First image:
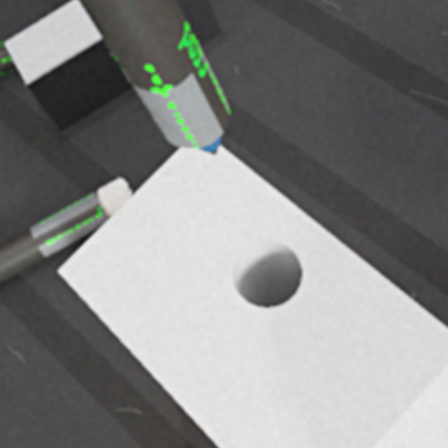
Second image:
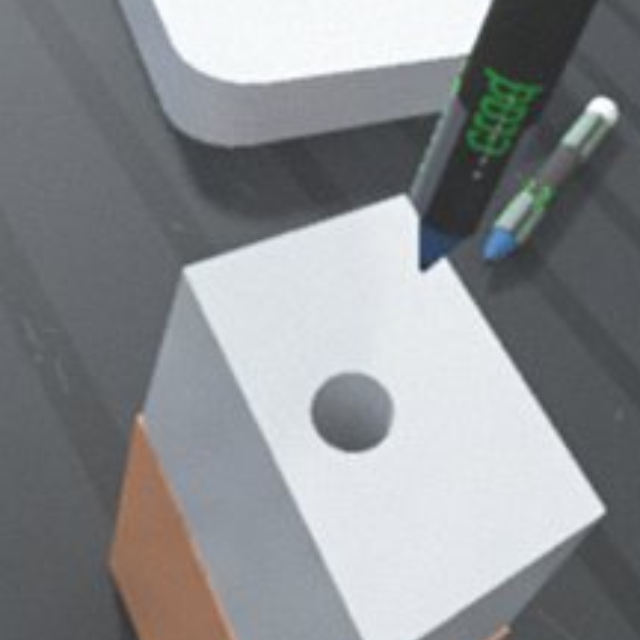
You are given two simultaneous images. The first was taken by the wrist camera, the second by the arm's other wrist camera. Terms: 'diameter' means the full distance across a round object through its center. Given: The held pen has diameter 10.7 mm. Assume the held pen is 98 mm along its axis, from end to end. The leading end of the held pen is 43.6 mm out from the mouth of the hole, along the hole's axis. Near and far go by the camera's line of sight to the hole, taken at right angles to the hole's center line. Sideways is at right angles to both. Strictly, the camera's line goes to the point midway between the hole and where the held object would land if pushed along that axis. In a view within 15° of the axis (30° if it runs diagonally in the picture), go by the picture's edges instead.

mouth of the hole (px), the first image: [267, 274]
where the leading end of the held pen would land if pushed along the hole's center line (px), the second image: [341, 433]
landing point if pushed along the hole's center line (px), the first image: [270, 254]
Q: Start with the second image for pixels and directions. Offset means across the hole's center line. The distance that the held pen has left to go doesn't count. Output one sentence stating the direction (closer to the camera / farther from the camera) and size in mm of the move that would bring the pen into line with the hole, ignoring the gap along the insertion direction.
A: Move it 4 mm farther from the camera.
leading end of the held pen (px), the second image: [422, 270]
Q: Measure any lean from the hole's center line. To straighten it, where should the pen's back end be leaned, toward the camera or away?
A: It should be leaned toward the camera.
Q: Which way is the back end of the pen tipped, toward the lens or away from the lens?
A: Away from the lens
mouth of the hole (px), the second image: [353, 411]
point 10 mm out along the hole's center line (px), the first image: [255, 254]
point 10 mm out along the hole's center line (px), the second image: [369, 378]
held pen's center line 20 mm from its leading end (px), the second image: [468, 167]
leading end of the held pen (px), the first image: [214, 152]
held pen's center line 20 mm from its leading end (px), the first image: [182, 96]
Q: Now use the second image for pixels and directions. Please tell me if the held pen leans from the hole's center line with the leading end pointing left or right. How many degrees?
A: 2° right
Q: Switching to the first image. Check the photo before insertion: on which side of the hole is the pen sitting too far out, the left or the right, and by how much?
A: The right, 2 mm
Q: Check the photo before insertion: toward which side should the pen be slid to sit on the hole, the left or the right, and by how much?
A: The left, 2 mm
